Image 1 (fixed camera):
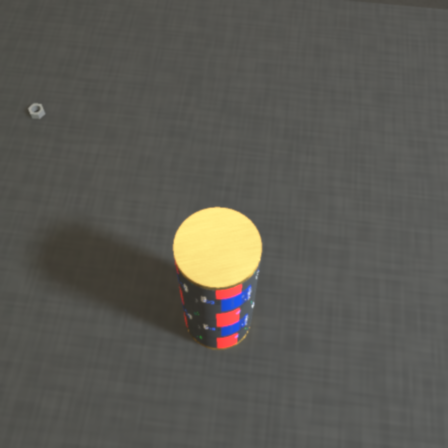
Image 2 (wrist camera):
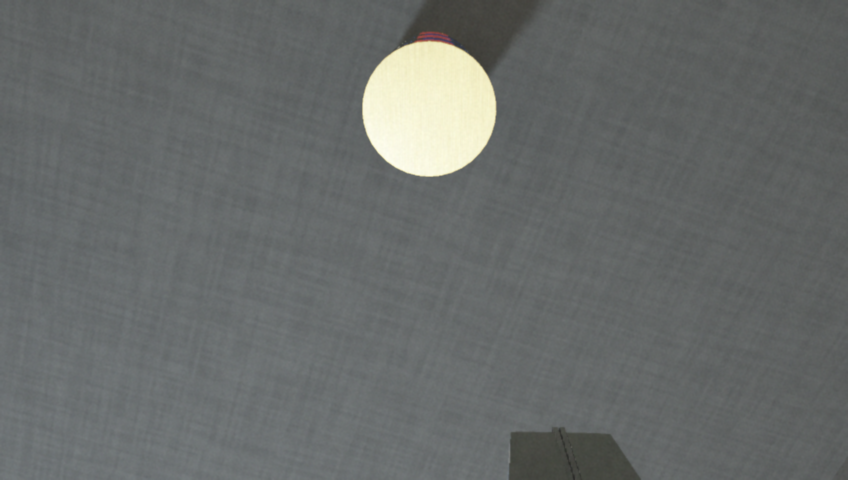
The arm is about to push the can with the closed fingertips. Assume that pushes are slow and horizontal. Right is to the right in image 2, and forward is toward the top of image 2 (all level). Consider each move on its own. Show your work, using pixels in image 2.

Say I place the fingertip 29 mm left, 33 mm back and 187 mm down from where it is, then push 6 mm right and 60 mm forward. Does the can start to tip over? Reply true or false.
Center of mass: (429, 91)
Path: (414, 248) to (428, 119)
The push is 113 mm up, and the edge of the base is 26 mm past the center of mass.
Tipping takes table friction over about 0.2, and most tables have more.
Answer: true

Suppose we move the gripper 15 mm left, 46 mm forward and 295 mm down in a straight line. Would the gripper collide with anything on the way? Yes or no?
Path of the gripper's tip: (555, 454) to (443, 56)
Height above the table: 300 mm to 6 mm
After 169 mm, a finger hits the can at (466, 115).
Answer: Yes

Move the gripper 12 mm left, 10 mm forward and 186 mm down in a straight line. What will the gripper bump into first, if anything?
Path of the gripper's tip: (555, 454) to (454, 159)
Height above the table: 300 mm to 115 mm
After 168 mm, a finger hits the can at (456, 158).
Answer: The can
